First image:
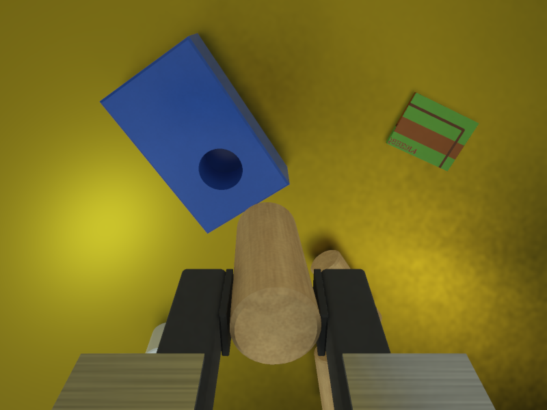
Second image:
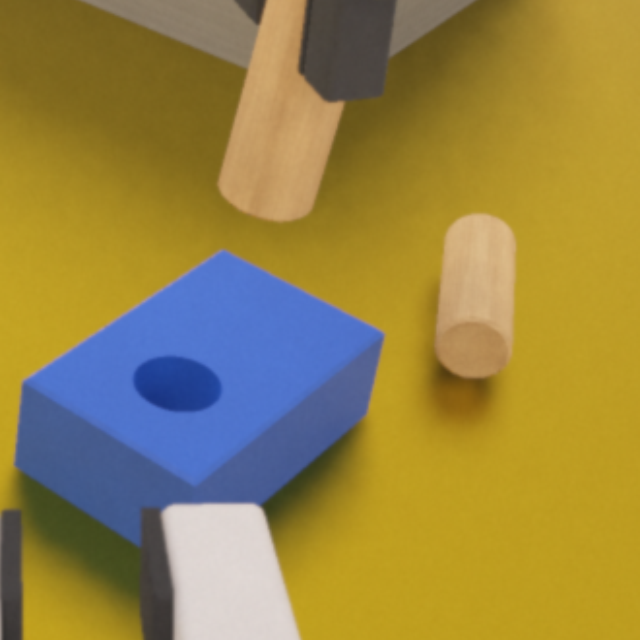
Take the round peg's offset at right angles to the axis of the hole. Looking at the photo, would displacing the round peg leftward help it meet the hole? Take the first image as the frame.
Yes

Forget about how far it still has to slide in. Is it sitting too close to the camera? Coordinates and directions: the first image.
Yes

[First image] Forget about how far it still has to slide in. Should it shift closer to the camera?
No

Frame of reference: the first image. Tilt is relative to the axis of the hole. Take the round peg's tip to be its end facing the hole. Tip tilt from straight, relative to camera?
5.0° away from the camera.

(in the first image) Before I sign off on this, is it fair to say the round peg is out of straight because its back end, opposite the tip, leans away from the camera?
No
